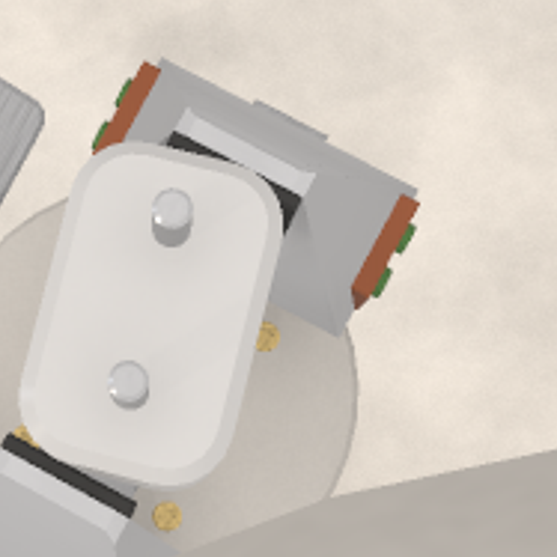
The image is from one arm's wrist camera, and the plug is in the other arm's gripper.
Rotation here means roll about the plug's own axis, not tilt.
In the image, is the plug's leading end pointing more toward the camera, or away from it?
toward
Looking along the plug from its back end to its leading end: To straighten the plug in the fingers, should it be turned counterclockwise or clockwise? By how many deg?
counterclockwise, 14°
